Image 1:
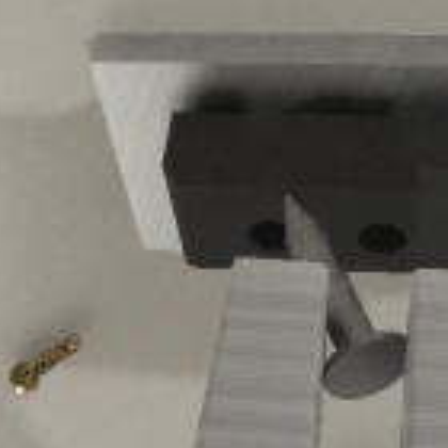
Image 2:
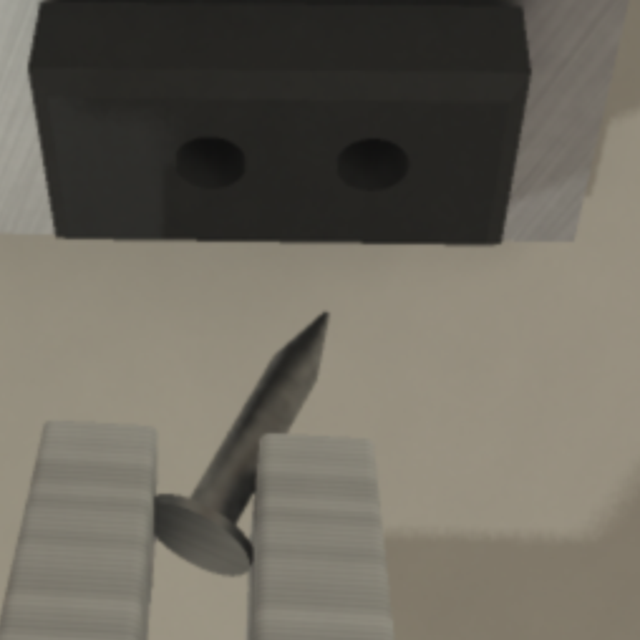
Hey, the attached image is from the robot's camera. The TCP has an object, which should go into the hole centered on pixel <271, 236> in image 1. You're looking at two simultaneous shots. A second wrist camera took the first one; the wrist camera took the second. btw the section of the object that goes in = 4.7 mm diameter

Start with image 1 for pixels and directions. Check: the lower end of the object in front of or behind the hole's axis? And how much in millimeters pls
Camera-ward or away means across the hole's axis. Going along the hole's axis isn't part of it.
15 mm in front
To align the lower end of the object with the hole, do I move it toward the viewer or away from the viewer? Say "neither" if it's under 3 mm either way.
away
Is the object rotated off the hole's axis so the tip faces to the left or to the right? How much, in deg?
23.8° left
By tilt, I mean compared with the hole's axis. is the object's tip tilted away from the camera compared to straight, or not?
yes
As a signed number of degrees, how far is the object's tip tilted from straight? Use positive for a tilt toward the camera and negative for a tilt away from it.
-7.6°
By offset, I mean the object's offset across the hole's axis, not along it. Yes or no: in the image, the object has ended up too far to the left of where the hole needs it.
No
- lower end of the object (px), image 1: (286, 196)
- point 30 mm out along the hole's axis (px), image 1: (248, 440)
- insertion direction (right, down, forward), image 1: [0.04, -0.77, 0.64]
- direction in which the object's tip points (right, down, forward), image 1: [-0.38, -0.67, 0.64]
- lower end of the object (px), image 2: (326, 314)
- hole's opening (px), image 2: (372, 165)
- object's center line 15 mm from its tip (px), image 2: (256, 435)
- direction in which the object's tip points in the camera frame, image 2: [0.45, -0.72, 0.52]
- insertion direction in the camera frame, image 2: [0.04, -0.77, 0.64]
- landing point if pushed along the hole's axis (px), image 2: (326, 274)
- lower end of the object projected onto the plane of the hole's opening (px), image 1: (290, 164)
